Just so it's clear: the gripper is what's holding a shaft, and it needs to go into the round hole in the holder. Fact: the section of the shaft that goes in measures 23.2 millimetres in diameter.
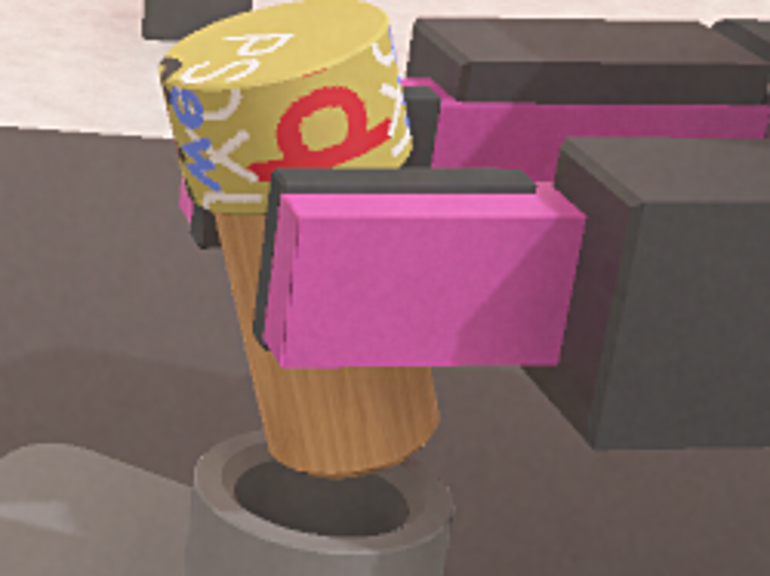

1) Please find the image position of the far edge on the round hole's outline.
(329, 447)
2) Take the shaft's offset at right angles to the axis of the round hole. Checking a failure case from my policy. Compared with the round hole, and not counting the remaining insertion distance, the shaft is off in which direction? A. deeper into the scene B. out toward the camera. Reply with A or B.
A
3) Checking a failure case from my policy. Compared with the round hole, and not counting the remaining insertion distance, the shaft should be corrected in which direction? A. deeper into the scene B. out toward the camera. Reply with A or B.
B
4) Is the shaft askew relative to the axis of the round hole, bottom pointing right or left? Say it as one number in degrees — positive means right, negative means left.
17
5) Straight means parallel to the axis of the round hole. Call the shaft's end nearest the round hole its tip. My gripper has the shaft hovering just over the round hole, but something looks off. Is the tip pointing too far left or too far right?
Too far right.
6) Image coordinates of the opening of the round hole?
(323, 485)
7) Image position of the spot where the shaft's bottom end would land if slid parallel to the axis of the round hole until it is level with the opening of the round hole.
(350, 469)
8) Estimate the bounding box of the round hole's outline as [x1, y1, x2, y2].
[236, 445, 411, 529]
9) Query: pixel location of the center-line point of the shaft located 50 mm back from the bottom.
(283, 99)
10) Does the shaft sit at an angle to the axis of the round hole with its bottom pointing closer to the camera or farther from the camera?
farther
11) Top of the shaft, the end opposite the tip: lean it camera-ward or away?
Away
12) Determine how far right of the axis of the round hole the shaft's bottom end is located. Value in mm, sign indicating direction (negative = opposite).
3.4
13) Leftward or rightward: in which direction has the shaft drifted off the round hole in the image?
Rightward
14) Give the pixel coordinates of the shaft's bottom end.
(355, 440)
